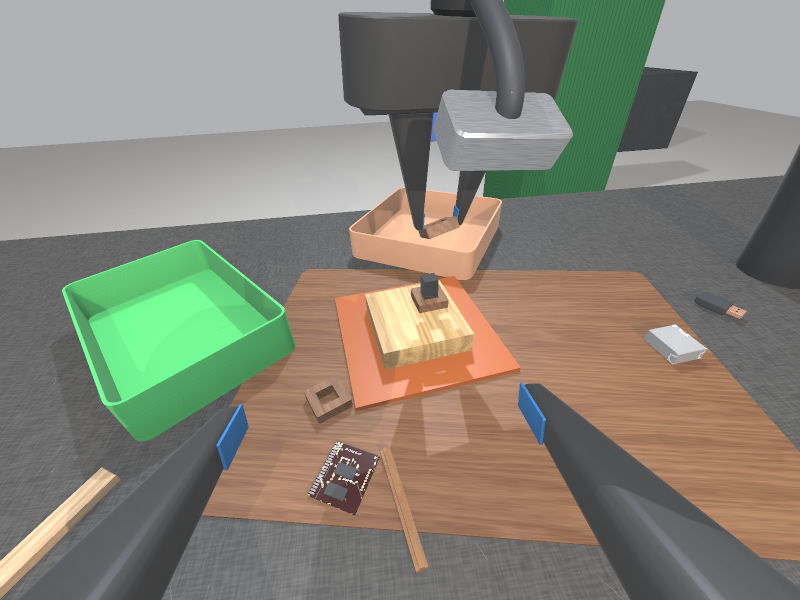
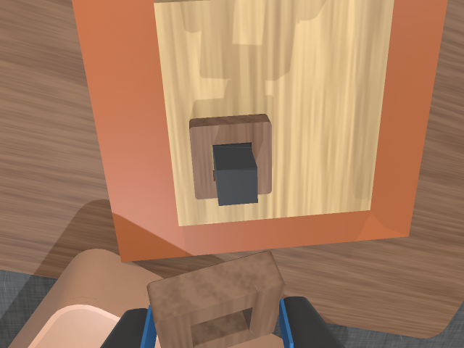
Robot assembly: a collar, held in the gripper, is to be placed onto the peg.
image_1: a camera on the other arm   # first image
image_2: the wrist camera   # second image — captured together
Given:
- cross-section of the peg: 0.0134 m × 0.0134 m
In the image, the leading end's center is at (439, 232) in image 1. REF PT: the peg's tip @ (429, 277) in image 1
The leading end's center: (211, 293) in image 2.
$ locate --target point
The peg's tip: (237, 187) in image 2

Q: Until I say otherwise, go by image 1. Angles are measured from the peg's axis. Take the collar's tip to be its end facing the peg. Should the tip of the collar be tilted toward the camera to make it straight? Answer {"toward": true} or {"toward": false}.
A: {"toward": false}
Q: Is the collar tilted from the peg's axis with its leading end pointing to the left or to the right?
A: Right
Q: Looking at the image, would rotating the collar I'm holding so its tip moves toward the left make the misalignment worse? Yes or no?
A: No
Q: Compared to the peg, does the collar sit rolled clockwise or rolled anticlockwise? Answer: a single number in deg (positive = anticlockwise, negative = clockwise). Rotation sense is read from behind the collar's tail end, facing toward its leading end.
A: 1
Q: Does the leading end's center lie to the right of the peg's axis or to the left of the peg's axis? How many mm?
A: Right, 8.2 mm
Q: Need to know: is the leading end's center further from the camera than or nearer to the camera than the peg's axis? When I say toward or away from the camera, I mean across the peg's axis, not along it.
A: Further
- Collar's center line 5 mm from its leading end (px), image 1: (437, 227)
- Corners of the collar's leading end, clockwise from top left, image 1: (420, 237), (449, 226), (460, 227), (429, 239)
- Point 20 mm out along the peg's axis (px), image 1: (429, 259)
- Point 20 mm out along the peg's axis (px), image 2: (244, 219)
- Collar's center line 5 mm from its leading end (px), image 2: (216, 311)
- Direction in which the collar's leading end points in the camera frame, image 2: [-0.31, -0.73, 0.61]
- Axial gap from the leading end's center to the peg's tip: 42.2 mm
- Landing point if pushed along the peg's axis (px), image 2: (205, 208)
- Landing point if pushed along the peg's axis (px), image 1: (438, 271)
